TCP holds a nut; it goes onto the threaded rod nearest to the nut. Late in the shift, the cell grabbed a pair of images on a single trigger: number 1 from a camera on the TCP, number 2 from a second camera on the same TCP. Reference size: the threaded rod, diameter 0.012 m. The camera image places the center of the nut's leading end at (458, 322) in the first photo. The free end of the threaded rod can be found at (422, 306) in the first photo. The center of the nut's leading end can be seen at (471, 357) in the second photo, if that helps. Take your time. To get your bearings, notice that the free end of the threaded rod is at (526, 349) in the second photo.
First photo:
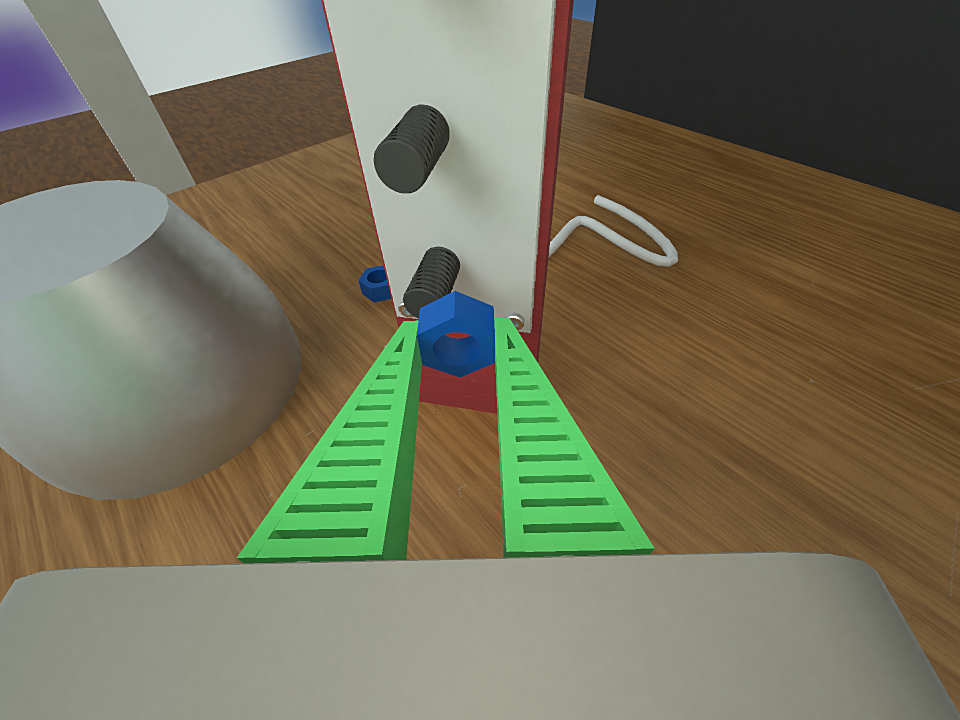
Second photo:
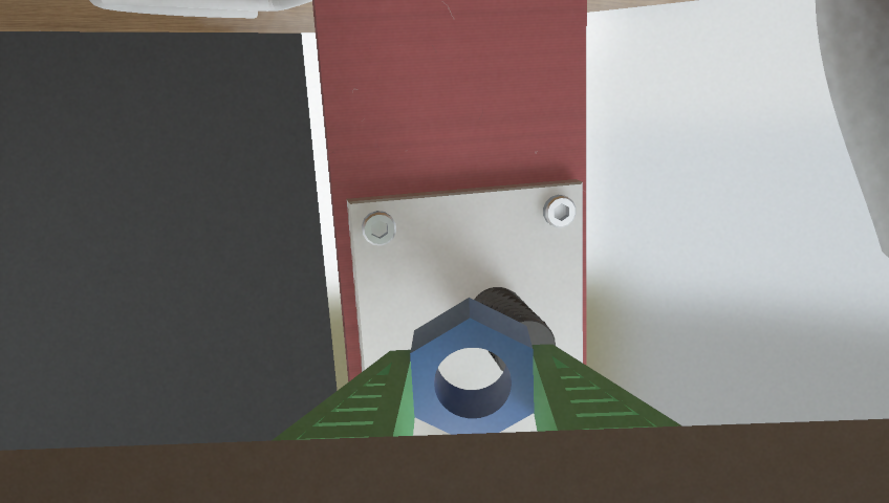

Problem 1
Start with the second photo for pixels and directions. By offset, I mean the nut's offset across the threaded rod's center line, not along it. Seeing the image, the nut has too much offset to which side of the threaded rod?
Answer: The left
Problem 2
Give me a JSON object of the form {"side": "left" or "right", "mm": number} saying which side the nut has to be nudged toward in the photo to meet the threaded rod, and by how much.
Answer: {"side": "right", "mm": 10.9}
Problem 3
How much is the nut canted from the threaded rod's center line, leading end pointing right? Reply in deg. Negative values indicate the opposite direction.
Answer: 13
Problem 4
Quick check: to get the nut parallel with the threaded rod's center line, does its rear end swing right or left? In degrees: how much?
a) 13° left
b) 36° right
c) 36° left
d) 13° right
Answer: d
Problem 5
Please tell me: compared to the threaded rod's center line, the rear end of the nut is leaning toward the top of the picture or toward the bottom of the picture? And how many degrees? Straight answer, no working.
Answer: Down, 1°
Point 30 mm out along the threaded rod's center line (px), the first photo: (384, 390)
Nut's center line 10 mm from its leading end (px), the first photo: (457, 349)
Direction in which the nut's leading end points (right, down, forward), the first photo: [-0.01, -0.74, 0.67]
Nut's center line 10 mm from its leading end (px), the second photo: (472, 383)
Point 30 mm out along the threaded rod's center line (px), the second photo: (593, 429)
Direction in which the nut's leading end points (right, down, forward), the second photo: [0.02, -0.26, 0.97]
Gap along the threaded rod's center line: 3.3 mm
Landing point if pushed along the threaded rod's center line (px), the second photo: (467, 350)
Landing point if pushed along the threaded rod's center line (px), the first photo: (461, 314)
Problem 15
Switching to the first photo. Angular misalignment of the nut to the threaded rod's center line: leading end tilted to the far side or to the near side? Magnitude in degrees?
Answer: Far side, 5°
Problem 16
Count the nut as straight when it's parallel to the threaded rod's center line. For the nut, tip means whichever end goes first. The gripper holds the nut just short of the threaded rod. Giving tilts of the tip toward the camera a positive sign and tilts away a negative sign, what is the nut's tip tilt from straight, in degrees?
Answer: -5°
